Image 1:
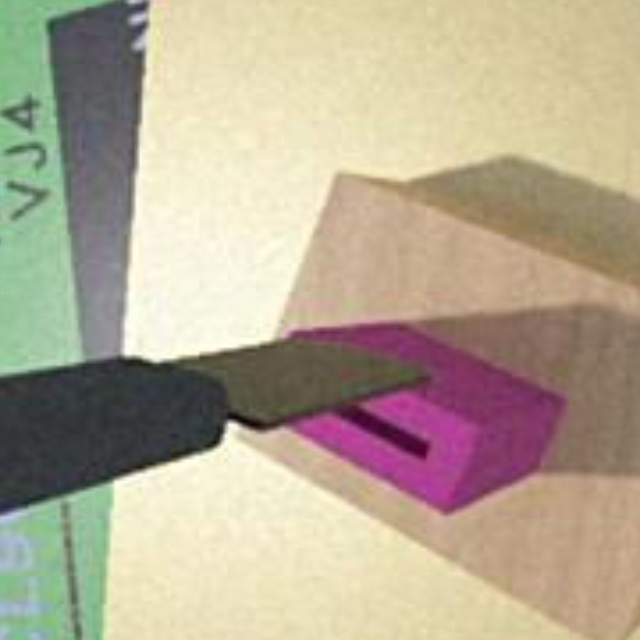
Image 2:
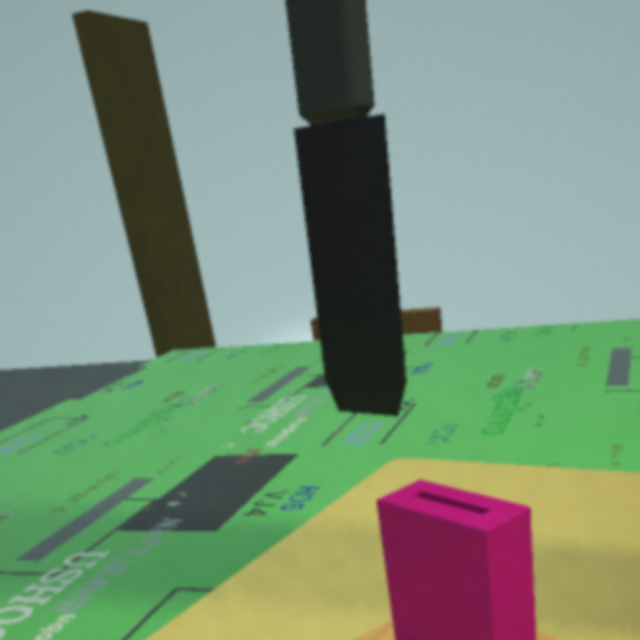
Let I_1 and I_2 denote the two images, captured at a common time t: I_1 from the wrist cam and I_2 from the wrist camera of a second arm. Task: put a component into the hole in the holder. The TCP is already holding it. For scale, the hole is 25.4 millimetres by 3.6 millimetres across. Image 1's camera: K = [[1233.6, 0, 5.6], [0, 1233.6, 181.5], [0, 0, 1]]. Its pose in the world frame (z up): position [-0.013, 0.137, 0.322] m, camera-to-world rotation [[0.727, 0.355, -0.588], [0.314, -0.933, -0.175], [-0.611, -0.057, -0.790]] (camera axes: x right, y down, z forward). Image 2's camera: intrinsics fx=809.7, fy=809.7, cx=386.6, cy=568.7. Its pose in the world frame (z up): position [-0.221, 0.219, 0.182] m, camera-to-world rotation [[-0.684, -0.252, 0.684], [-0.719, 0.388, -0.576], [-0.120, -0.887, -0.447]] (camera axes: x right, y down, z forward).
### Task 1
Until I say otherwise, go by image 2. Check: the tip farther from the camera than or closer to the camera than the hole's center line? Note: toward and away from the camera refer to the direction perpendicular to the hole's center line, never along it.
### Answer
closer

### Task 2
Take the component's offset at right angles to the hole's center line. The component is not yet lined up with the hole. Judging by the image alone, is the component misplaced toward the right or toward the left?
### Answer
Toward the left

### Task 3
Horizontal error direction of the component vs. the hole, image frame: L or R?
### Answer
L

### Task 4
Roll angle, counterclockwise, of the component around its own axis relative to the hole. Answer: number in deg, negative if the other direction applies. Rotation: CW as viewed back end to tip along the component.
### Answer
+12

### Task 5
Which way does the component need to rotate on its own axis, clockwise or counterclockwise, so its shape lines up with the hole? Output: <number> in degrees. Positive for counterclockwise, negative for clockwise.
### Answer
-12
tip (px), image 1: (376, 354)
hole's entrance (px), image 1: (363, 419)
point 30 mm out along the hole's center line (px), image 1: (293, 436)
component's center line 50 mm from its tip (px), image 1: (224, 389)
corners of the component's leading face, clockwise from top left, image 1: (326, 339), (430, 366), (429, 370), (325, 344)
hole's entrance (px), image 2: (450, 502)
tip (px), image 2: (367, 413)
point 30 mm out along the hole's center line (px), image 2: (439, 389)
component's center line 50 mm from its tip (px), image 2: (344, 183)
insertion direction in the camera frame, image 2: [0.12, 0.89, 0.45]
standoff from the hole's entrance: 28.2 mm
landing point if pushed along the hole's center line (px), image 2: (382, 520)
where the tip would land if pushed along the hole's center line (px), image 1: (435, 346)

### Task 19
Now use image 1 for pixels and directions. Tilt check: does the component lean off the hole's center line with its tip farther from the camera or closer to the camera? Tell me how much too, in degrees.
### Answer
closer, 1°
